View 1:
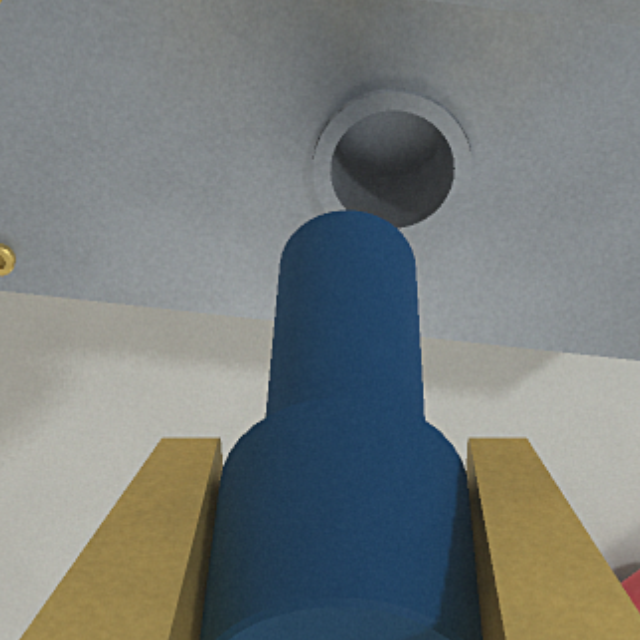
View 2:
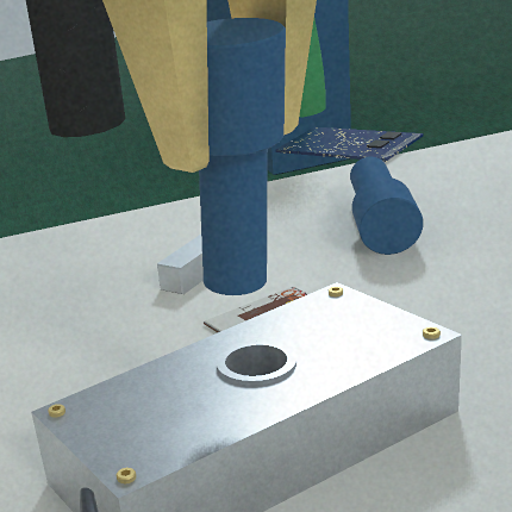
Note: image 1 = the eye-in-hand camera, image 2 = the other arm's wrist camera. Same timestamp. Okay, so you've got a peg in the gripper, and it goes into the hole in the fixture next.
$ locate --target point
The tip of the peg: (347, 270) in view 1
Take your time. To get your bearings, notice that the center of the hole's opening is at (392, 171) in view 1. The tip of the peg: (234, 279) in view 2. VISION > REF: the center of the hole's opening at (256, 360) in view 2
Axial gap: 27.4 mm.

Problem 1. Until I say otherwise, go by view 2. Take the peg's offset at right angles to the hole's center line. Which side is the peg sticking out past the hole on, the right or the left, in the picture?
left

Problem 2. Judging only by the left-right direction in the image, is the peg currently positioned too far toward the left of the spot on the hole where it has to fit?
Yes

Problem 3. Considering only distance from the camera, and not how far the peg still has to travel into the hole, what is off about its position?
It is too close to the camera

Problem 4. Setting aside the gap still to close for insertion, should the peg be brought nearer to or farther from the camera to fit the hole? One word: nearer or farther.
farther

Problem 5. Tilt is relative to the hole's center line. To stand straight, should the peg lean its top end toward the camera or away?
away

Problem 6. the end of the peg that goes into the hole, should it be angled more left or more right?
right
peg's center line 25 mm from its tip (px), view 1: (345, 402)
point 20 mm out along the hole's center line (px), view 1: (395, 236)
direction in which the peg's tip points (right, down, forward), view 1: [0.01, -0.67, 0.74]
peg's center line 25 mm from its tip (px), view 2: (233, 190)
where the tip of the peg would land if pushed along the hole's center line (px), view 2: (243, 369)
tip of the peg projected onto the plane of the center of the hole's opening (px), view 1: (349, 177)
